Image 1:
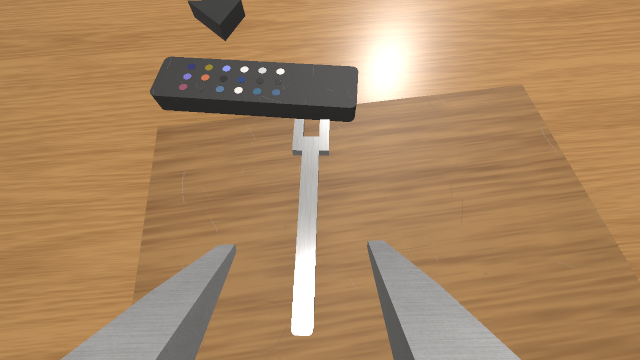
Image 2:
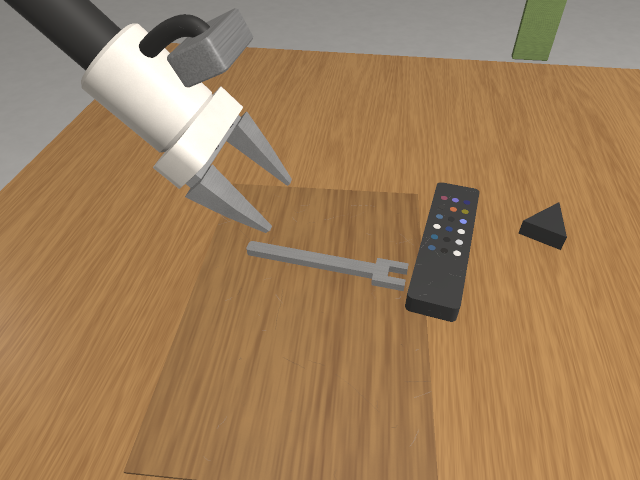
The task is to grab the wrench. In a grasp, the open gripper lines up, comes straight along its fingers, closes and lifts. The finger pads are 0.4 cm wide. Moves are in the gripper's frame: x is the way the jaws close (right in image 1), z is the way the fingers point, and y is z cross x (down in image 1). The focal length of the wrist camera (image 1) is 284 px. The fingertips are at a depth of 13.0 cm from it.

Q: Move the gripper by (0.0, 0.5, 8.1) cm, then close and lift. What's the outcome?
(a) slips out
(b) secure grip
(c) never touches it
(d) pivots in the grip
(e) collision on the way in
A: a

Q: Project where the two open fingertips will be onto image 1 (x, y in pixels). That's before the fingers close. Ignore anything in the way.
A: (267, 192) and (349, 190)
